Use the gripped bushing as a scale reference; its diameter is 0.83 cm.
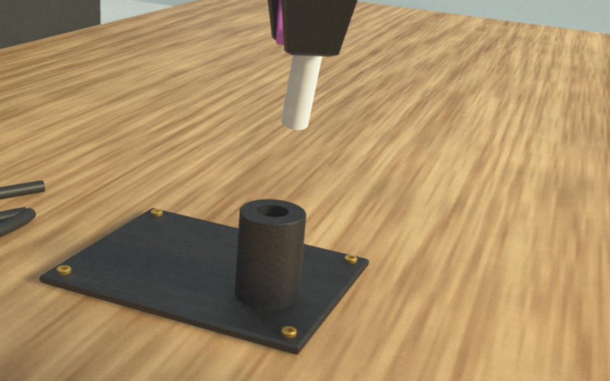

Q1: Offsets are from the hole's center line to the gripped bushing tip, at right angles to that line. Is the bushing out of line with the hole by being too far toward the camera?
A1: No
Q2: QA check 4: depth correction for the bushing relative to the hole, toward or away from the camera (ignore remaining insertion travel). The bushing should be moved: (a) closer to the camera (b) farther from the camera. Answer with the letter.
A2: a
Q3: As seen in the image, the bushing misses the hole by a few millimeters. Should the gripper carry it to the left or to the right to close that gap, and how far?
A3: To the left, 4.4 mm
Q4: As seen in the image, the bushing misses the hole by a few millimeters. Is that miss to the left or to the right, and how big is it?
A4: To the right, 4.4 mm
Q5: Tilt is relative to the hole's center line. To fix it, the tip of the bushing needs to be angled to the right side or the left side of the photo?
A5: It needs to be angled to the right side.
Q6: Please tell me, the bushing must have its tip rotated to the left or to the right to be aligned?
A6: To the right.
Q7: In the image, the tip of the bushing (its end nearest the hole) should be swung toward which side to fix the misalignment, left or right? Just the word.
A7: right
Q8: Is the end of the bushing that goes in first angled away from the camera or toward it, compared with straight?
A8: away
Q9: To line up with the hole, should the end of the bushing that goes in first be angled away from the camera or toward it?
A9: toward
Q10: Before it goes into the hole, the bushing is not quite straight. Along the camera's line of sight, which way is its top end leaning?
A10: Toward the camera
